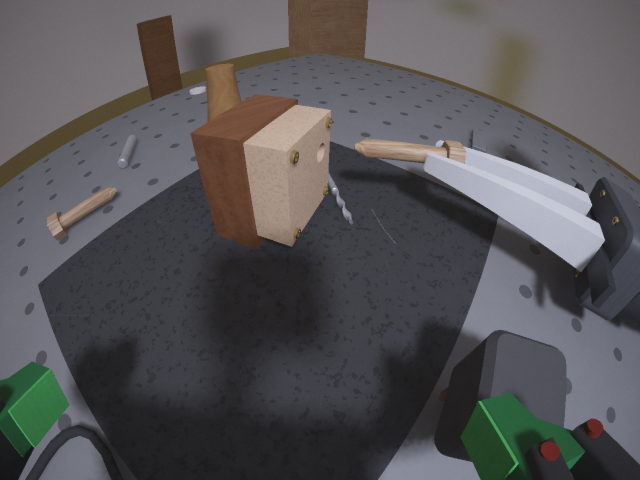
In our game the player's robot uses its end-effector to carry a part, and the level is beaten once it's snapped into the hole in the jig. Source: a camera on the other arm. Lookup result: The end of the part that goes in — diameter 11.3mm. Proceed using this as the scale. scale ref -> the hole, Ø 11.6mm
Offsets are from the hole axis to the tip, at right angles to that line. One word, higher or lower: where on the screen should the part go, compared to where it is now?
lower
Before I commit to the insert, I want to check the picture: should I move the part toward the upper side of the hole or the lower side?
Move it toward the lower side in the picture.
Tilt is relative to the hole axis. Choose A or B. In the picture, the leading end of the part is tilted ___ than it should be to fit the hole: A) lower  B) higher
A
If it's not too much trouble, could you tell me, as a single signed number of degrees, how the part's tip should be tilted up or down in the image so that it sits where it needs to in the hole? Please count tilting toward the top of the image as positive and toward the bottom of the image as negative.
+9°
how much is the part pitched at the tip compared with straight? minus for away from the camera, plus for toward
+15°
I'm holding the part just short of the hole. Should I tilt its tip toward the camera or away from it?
Away from the camera.
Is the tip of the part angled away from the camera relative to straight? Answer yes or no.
no
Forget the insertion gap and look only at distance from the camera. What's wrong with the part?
Too far from the camera.
